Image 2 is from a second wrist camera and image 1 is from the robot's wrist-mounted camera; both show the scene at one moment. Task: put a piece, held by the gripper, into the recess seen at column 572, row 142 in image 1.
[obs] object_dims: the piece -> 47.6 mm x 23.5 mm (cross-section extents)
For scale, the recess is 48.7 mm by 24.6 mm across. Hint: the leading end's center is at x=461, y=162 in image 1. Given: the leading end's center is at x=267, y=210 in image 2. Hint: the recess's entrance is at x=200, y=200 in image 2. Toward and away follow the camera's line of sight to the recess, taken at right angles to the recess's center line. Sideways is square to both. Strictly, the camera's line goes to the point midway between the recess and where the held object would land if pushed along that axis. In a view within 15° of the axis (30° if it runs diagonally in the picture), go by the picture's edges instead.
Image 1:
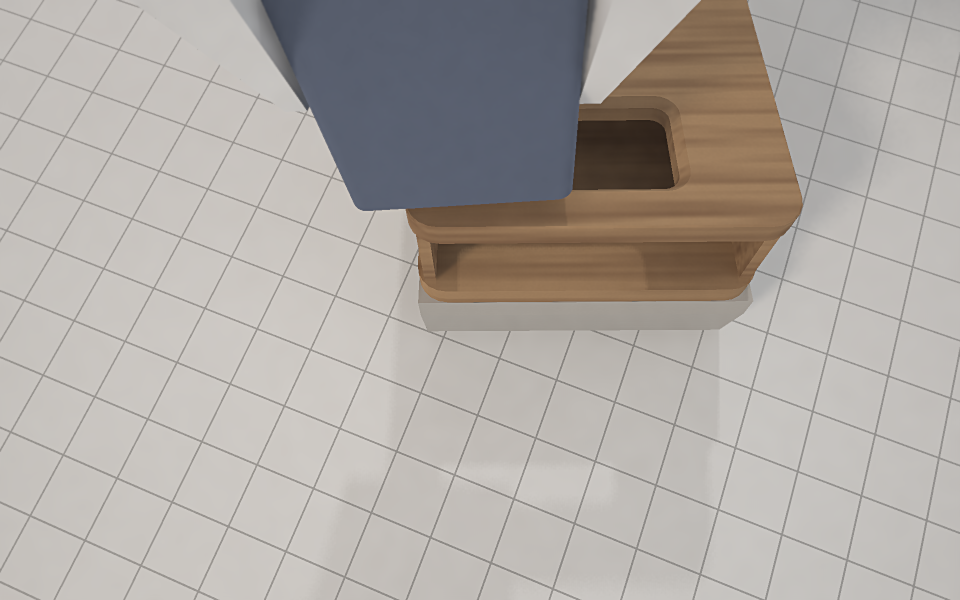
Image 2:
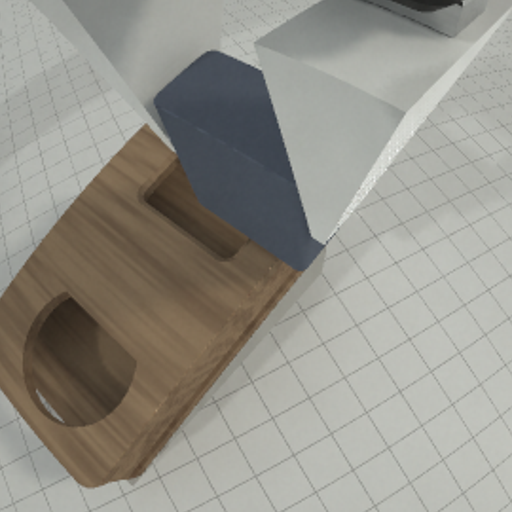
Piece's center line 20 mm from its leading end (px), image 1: x=450, y=97
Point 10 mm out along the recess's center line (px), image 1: x=577, y=111
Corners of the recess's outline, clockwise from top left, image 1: x=468, y=104, x=669, y=101, x=684, y=183, x=467, y=185
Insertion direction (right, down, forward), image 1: [0.02, 0.46, 0.89]
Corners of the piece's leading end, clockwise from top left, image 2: x=236, y=156, x=341, y=223, x=302, y=273, x=196, y=200
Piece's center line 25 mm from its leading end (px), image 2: x=260, y=172
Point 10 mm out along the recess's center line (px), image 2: x=192, y=187
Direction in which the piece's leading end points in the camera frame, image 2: [0.04, 0.21, 0.98]
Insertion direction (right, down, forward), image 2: [0.11, 0.23, 0.97]
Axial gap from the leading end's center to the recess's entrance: 5 mm
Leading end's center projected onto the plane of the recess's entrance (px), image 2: x=269, y=216
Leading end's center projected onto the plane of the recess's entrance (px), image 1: x=462, y=175
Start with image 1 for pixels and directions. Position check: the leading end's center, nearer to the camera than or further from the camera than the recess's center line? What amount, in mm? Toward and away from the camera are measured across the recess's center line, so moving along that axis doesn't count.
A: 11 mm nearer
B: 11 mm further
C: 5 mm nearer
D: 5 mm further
A
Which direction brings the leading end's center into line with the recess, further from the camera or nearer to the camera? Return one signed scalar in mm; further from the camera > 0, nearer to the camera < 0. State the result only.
11
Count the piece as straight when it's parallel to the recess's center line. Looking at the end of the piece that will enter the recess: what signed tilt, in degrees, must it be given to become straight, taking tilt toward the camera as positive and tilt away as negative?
2°
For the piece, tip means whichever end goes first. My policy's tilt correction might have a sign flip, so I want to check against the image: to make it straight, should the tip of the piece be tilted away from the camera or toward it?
The tip should be tilted toward the camera.
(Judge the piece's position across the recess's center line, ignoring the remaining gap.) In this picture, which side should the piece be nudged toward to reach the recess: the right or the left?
It should be nudged toward the right.
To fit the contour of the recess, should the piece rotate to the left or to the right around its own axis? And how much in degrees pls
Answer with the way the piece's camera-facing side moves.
Left, 1°
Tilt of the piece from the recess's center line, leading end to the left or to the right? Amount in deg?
Right, 3°
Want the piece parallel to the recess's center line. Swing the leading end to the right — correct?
No
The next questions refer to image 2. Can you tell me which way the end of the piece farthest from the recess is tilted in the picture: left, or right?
Right
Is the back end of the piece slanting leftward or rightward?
It slants rightward.
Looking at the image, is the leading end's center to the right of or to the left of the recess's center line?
Right
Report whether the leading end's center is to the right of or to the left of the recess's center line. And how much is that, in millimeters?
Right, 20 mm
